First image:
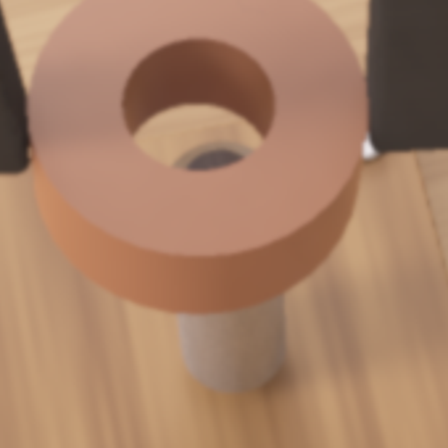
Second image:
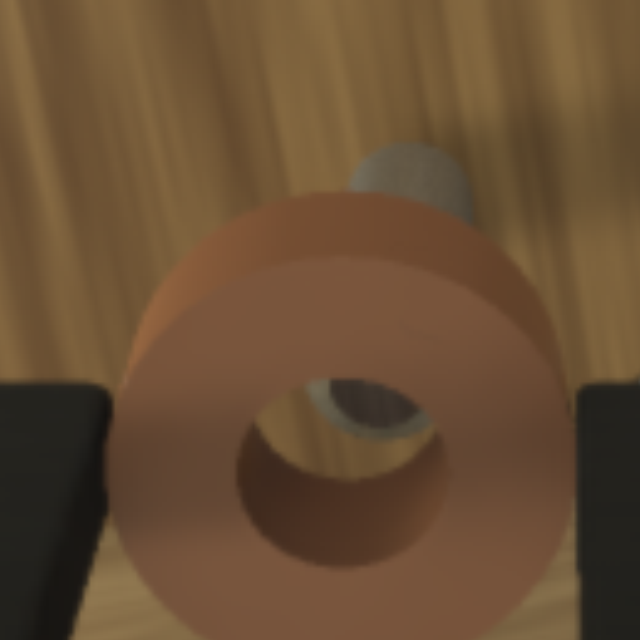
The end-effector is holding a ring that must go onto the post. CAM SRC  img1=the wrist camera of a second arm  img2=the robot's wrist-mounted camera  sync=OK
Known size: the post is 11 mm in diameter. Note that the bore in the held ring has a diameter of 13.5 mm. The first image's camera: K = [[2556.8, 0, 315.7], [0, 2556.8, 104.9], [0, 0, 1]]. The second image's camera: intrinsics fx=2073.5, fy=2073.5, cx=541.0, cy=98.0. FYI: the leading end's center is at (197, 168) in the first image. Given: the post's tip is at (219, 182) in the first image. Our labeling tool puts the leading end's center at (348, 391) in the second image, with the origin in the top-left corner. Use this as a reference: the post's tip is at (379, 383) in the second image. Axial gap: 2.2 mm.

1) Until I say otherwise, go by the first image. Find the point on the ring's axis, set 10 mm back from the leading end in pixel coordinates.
(198, 114)

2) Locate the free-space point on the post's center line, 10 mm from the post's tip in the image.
(214, 128)

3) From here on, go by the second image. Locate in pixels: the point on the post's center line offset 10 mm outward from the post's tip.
(367, 450)

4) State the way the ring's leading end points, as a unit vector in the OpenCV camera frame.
[-0.06, -0.31, 0.95]

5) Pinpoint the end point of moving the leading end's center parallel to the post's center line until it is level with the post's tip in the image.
(351, 378)

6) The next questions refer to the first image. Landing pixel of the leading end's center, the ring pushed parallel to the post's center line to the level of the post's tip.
(198, 180)

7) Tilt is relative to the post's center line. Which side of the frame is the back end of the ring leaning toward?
Right

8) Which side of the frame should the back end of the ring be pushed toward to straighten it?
Left

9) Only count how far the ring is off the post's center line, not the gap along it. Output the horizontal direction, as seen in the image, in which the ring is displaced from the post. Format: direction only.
left

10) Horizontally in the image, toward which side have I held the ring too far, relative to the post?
The left.
